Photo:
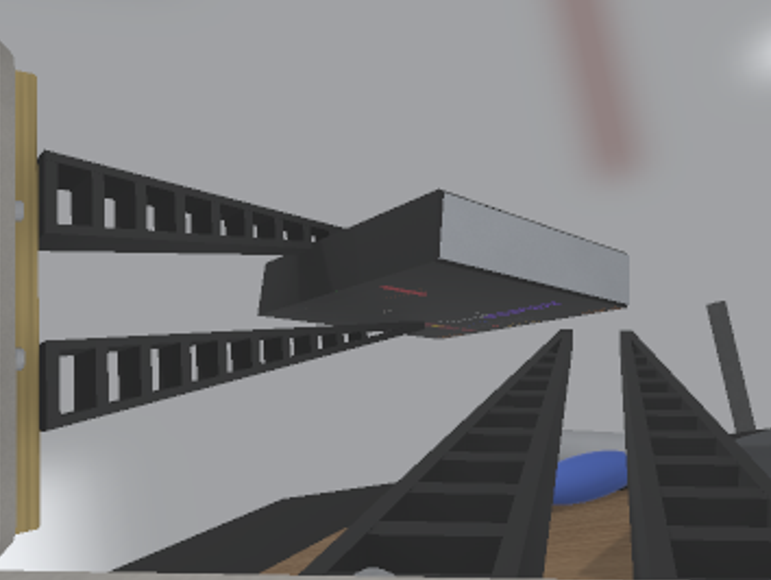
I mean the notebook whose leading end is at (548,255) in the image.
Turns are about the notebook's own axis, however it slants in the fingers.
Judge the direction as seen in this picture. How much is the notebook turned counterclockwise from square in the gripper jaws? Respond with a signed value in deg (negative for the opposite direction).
-11
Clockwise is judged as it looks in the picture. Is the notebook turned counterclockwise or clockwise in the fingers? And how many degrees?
clockwise, 11°
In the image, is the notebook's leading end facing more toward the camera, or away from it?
toward
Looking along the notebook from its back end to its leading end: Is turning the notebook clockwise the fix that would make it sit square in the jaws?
yes
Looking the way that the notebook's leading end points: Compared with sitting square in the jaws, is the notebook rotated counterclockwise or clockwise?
counterclockwise
